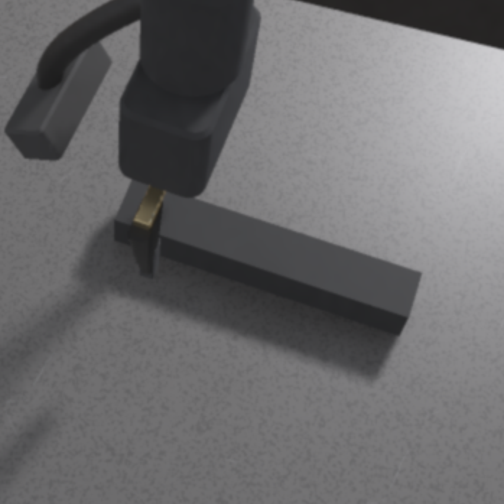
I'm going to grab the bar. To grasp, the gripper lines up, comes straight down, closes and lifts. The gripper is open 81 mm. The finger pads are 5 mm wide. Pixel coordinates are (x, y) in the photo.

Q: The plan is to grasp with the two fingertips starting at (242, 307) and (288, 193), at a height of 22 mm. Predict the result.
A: It's held firmly, and lifts cleanly.
